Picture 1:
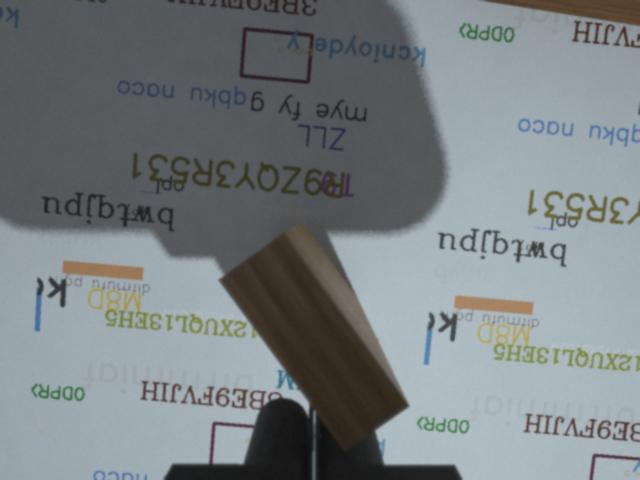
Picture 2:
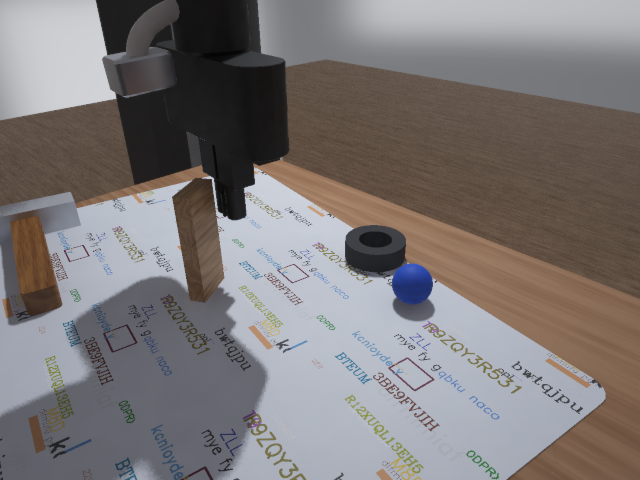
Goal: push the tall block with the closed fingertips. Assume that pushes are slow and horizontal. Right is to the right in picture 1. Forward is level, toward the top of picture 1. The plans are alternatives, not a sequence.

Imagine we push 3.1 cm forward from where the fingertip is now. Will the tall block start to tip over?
Yes

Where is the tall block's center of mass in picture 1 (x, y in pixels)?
[315, 293]

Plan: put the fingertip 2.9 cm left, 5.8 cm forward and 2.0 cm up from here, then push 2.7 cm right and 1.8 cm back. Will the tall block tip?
Yes.

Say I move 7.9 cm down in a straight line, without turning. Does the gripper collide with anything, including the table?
Yes.
